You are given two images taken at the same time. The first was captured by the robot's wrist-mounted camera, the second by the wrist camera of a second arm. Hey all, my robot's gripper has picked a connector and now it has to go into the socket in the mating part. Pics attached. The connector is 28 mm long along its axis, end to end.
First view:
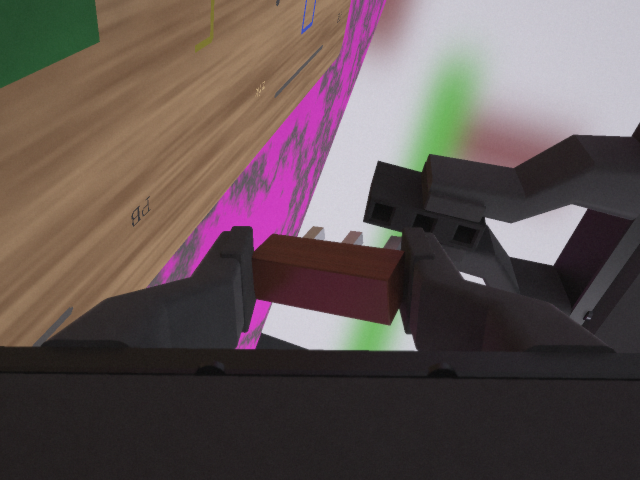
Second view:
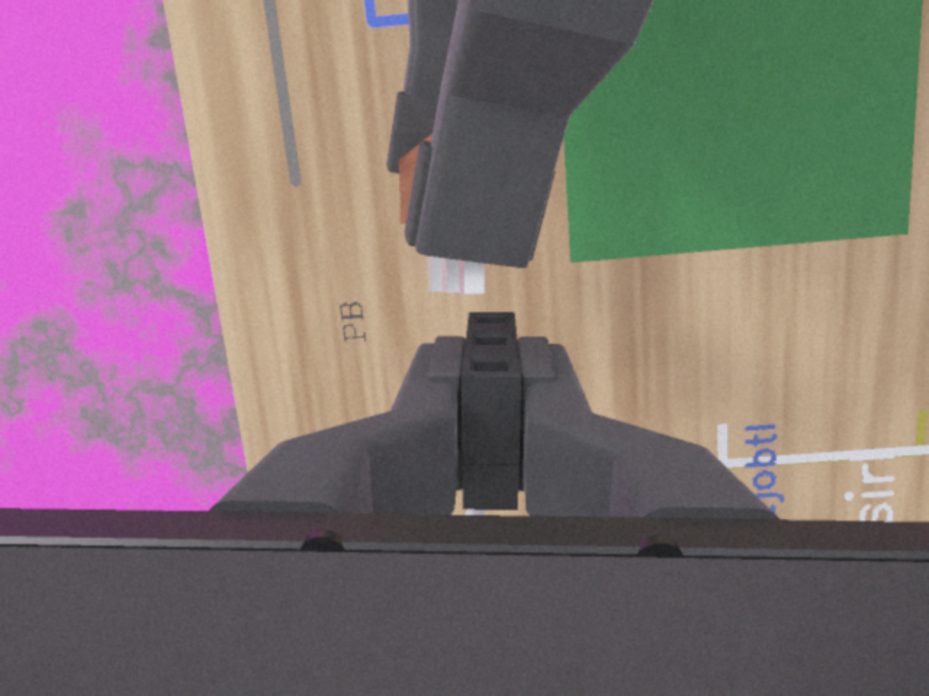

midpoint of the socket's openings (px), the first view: [423, 224]
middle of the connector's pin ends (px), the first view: [357, 236]
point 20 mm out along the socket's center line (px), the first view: [422, 266]
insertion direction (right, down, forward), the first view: [0.18, -0.55, 0.82]
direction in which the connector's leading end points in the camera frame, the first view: [0.41, -0.48, 0.77]
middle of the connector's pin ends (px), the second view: [453, 292]
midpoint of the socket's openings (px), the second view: [491, 338]
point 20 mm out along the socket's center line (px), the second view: [492, 223]
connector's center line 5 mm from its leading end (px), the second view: [453, 266]
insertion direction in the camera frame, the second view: [0.01, 0.94, 0.34]
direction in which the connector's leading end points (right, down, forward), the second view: [0.01, 0.99, 0.10]
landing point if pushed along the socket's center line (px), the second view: [453, 309]
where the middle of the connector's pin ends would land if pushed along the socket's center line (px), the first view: [358, 230]
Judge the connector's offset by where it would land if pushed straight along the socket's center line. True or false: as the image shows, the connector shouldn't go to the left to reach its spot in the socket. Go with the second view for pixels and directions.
True
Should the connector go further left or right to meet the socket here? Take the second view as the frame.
right
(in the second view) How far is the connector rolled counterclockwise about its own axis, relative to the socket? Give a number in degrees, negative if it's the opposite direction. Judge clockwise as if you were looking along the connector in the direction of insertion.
19
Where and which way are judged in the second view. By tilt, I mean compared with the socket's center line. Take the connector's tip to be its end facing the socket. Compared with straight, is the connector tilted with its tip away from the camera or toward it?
It's tilted with its tip toward the camera.
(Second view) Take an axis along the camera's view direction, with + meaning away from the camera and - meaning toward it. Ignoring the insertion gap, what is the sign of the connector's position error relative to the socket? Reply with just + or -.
+
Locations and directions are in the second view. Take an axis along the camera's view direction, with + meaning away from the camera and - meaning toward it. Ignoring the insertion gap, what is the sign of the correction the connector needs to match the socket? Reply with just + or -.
-
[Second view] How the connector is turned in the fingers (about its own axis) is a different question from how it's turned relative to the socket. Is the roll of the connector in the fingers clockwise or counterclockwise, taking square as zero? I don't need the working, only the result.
counterclockwise
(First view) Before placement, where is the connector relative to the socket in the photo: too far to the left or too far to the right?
It's too far to the left.
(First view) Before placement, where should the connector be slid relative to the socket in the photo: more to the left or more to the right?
It should be slid more to the right.
